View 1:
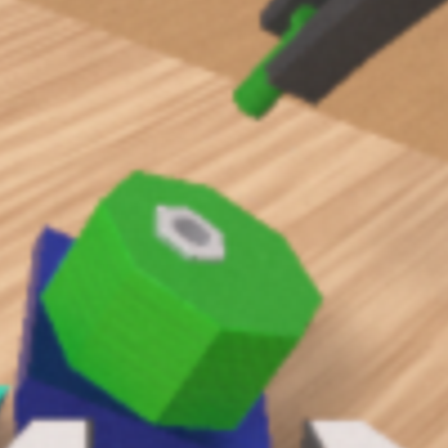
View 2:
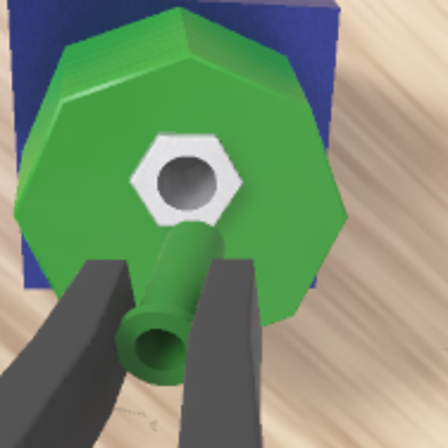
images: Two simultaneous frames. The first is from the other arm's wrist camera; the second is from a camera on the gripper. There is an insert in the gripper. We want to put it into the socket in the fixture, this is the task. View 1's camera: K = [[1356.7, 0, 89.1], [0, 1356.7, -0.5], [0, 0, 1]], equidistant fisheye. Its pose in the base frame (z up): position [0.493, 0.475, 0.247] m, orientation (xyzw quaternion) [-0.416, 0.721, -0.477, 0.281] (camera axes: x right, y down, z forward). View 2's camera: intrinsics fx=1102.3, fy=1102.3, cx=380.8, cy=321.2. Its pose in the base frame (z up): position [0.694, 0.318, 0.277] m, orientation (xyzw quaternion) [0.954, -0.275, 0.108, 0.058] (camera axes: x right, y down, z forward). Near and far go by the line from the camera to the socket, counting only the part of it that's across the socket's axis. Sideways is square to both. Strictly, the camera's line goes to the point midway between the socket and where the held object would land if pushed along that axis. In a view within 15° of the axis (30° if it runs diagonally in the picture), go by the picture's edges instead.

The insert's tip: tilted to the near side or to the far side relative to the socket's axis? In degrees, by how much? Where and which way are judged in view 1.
Far side, 11°
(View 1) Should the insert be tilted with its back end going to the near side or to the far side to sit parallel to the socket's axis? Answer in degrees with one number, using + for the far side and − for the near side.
11
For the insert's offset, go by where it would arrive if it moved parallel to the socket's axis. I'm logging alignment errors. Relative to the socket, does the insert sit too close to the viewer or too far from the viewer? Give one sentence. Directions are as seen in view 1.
It sits too close to the viewer.
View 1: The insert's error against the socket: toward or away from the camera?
Toward
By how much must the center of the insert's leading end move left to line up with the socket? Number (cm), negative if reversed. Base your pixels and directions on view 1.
-0.45
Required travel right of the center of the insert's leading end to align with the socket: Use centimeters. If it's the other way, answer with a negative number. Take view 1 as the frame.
0.45
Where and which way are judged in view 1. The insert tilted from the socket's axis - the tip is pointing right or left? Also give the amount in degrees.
Left, 10°
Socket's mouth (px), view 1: [191, 231]
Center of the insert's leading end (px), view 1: [248, 103]
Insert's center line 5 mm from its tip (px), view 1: [262, 89]
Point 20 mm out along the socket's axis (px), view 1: [234, 165]
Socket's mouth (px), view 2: [187, 183]
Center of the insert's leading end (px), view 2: [195, 246]
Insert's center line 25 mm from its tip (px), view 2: [161, 345]
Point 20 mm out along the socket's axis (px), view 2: [195, 232]
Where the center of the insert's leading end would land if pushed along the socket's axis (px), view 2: [181, 156]
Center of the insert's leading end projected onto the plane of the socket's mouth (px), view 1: [172, 225]
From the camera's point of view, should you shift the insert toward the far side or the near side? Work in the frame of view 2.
The far side
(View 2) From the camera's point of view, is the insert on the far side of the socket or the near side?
The near side
